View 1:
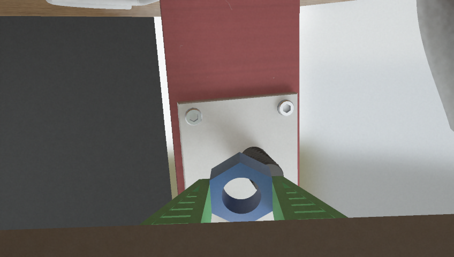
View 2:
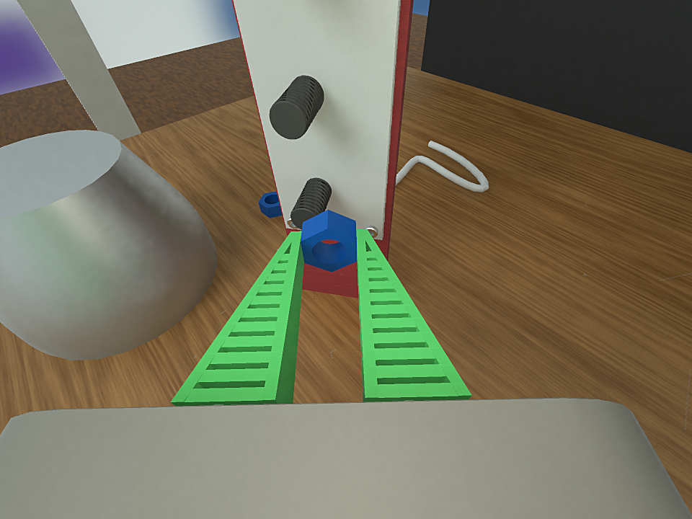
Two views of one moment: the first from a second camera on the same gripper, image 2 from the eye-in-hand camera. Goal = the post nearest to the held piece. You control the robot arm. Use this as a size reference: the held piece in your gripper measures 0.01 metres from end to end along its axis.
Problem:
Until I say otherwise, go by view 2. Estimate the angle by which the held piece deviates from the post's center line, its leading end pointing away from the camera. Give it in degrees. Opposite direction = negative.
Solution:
5.0
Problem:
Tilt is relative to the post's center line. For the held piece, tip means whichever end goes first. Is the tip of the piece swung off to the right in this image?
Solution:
No.
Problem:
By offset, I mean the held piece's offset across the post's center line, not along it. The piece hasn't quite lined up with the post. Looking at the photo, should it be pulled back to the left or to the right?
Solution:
It should be pulled back to the left.
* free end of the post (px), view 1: (268, 178)
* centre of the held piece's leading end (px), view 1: (240, 182)
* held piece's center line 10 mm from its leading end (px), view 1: (241, 195)
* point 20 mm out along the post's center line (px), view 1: (289, 203)
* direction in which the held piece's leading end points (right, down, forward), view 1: [0.02, -0.26, 0.97]
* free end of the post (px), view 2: (304, 220)
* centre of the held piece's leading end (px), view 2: (330, 232)
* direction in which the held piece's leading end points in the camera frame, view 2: [-0.01, -0.74, 0.67]
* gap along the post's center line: 3 mm
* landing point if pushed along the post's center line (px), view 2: (332, 226)
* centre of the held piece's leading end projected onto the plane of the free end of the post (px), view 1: (238, 179)
